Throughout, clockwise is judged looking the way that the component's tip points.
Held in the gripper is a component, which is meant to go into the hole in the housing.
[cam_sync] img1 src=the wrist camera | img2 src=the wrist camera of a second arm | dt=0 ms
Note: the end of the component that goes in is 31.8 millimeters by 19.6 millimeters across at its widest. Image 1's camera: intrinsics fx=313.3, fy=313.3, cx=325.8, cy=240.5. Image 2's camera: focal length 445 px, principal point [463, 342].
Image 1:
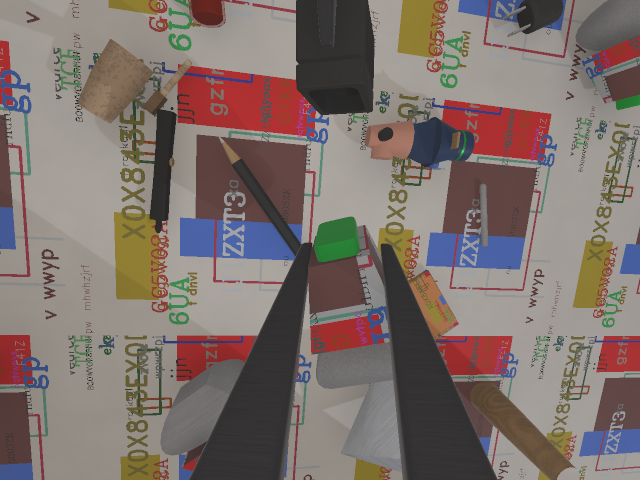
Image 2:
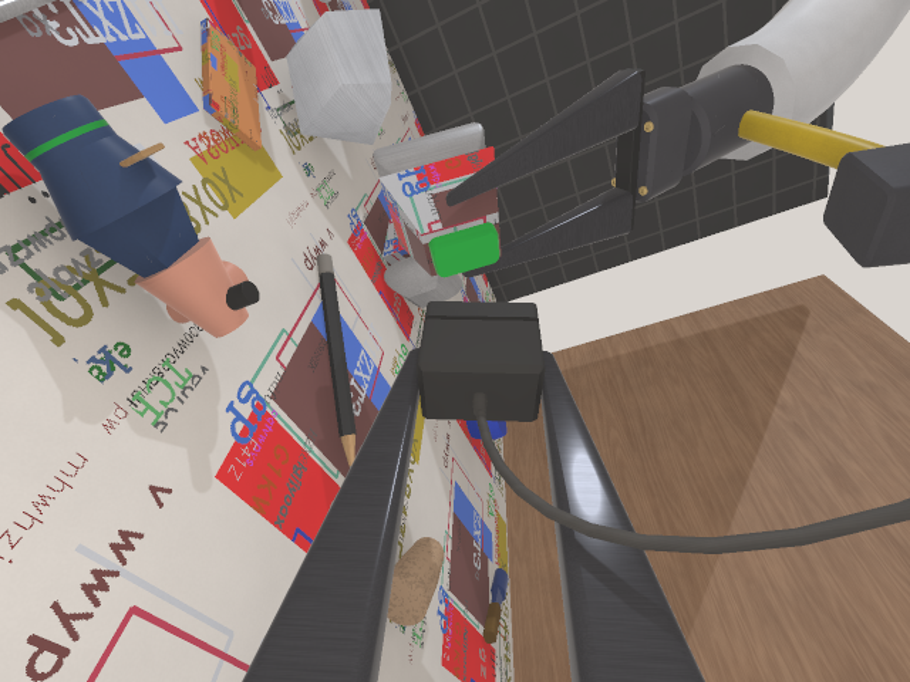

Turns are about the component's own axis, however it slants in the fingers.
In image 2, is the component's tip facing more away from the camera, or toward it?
toward
